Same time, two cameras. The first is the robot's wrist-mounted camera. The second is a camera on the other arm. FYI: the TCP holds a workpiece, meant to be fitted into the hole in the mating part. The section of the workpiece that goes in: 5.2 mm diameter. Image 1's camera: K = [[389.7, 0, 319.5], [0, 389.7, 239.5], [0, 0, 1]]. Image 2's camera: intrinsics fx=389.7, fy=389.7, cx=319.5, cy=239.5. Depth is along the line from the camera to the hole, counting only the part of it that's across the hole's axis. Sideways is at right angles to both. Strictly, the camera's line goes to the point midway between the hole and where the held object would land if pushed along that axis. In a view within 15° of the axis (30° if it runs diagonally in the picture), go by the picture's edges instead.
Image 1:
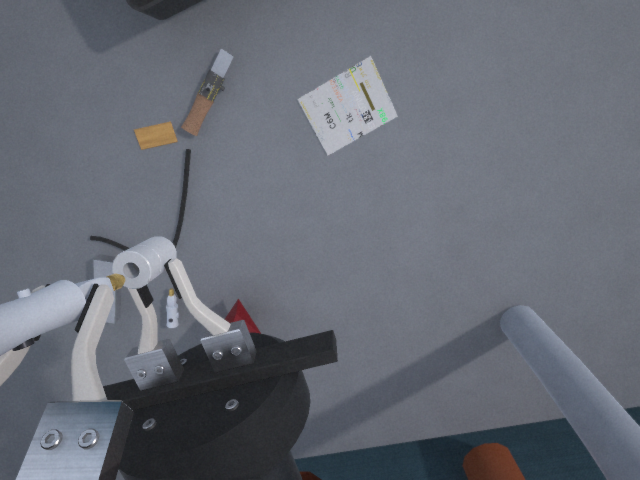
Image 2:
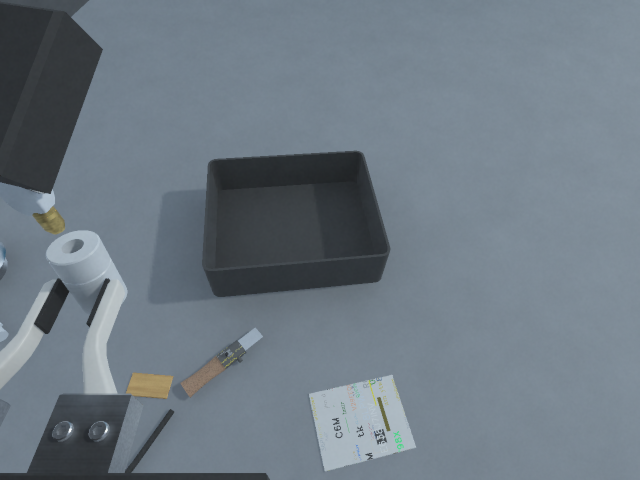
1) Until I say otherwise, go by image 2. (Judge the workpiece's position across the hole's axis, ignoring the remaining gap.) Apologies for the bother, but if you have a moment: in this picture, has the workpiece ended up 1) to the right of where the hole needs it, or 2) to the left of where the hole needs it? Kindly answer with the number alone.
2
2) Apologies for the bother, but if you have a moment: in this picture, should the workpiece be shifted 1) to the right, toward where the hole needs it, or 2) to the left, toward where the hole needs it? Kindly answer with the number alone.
1
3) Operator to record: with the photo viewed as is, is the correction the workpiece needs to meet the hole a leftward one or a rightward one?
Rightward
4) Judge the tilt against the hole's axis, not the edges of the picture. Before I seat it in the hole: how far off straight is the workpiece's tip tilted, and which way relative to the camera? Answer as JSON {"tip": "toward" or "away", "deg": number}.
{"tip": "toward", "deg": 12}
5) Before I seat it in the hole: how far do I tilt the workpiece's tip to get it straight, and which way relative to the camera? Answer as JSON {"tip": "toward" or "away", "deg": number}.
{"tip": "away", "deg": 12}
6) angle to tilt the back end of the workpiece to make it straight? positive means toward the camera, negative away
+12°
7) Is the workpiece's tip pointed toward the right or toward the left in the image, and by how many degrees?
Toward the right, 6°
